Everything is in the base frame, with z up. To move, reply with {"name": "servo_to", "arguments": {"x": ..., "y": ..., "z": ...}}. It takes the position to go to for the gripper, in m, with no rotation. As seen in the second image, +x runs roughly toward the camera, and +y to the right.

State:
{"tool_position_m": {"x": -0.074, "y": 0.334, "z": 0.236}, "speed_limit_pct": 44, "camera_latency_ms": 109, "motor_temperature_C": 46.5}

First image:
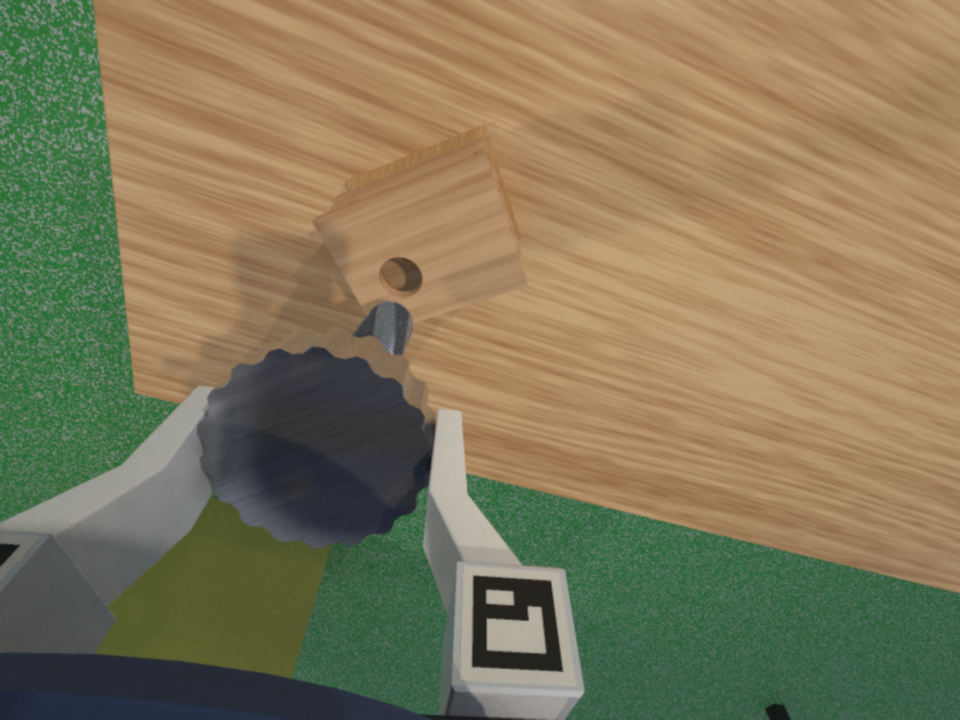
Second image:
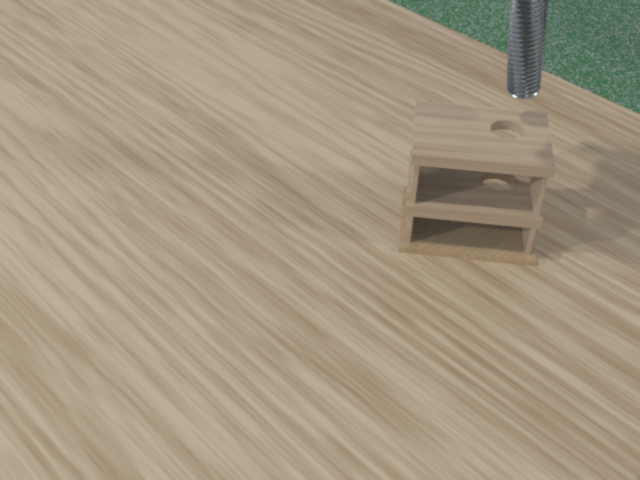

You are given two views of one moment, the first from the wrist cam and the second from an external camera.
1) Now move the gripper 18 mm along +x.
{"name": "servo_to", "arguments": {"x": -0.056, "y": 0.334, "z": 0.236}}

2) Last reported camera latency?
109 ms

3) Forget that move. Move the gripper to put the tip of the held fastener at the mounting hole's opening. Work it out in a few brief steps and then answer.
Now at {"x": -0.074, "y": 0.334, "z": 0.236}
Move by {"x": 0.010, "y": -0.006, "z": -0.023}
x: -0.074 + 0.010 = -0.064
y: 0.334 - 0.006 = 0.328
z: 0.236 - 0.023 = 0.213
=> {"name": "servo_to", "arguments": {"x": -0.064, "y": 0.328, "z": 0.213}}
